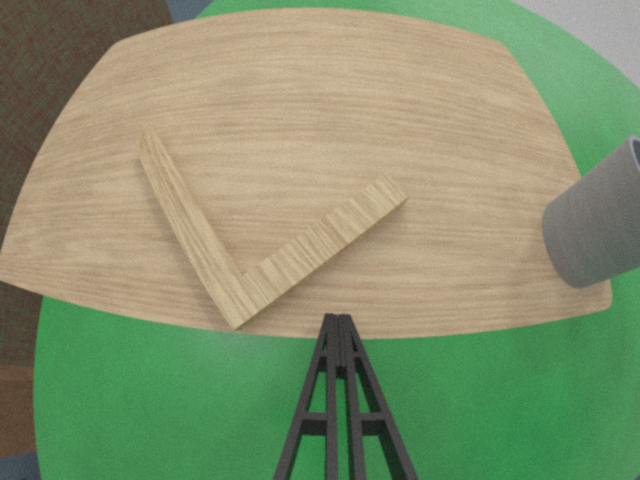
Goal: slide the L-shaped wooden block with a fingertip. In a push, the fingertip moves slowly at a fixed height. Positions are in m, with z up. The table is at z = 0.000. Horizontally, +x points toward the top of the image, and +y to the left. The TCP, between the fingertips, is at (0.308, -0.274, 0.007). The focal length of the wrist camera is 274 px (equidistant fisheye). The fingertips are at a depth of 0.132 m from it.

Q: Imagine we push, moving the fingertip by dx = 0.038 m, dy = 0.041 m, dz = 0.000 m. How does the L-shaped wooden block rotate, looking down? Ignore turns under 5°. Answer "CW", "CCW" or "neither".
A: neither

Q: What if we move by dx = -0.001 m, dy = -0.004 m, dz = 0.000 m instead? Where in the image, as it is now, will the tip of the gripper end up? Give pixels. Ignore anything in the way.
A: (344, 323)

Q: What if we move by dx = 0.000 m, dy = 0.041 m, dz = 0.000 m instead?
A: (255, 319)

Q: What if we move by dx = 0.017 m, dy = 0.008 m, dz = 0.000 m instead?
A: (320, 286)
